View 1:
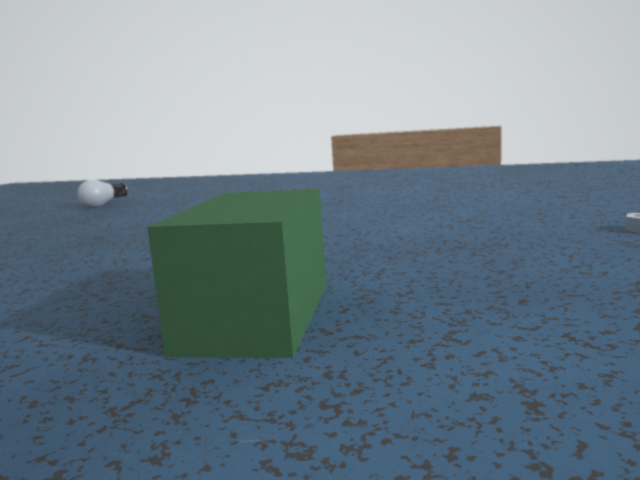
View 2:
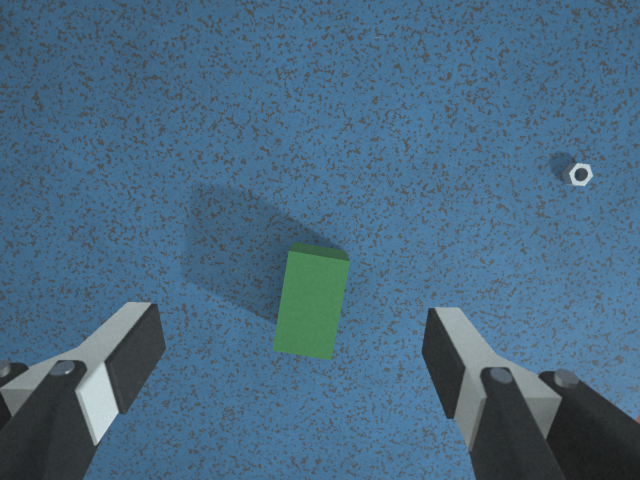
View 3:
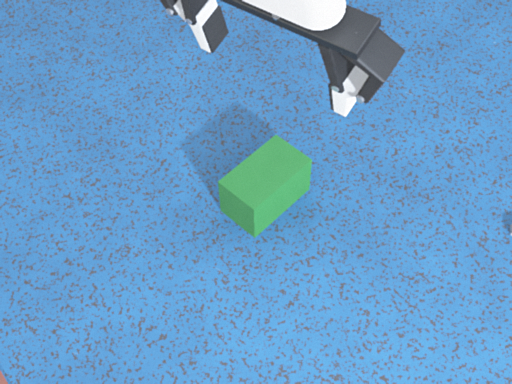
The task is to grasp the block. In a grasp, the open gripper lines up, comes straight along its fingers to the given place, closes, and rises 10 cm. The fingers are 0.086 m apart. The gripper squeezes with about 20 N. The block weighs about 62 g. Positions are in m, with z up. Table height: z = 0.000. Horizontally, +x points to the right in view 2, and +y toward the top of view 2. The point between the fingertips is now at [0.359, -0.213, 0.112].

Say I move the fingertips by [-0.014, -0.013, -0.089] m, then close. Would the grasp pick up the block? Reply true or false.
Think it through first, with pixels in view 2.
Open fingertips: [208, 288] and [353, 290]
Their height above the table: 0.023 m
Way in: clear.
The fingers overlap it by 0.015 m from their tips.
Width at the pads: 0.033 m
Once gripped, the pads press on it head-on.
Weight: about 62 g
Center of mass: [311, 297]
The pads can hold that.
Answer: true

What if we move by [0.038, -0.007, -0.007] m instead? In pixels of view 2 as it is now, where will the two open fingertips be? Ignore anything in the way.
[280, 337] and [524, 341]

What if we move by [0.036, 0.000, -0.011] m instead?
[276, 314] and [515, 318]

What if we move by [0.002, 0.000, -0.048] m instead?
[214, 286] and [398, 289]

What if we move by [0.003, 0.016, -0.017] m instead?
[189, 266] and [421, 270]

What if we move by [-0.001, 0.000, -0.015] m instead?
[179, 310] and [410, 314]

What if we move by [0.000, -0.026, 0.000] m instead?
[167, 400] and [421, 404]
